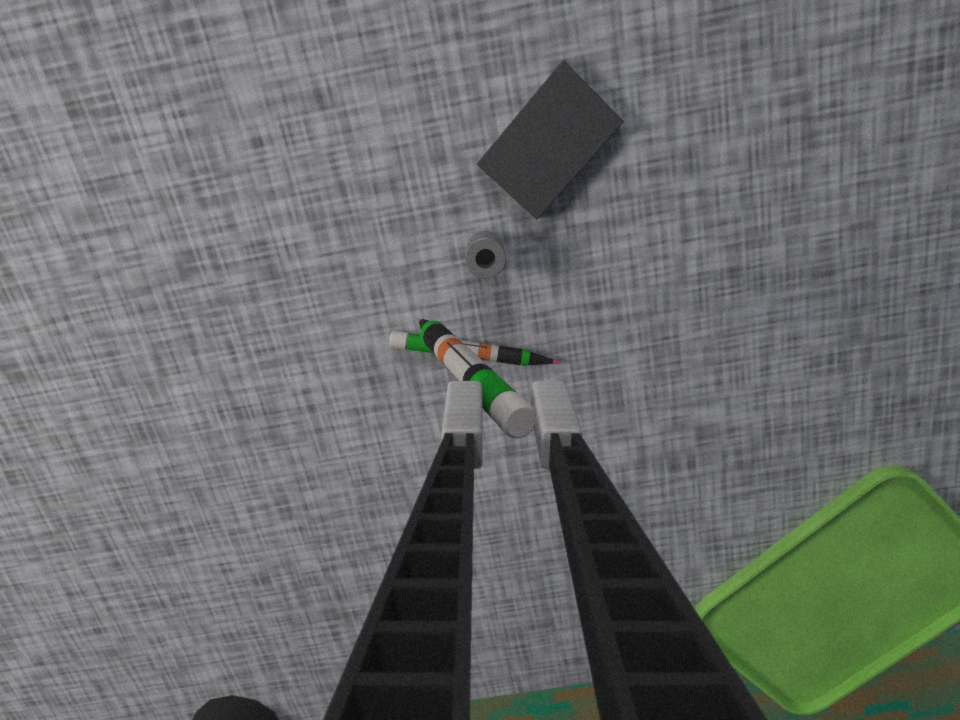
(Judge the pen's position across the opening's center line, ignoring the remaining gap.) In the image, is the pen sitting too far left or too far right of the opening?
Left
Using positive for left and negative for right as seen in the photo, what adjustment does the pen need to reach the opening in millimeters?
-30 mm
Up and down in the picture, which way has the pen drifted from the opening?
Down
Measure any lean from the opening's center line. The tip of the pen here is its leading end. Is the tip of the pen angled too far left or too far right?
Too far left
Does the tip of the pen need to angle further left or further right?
Further right
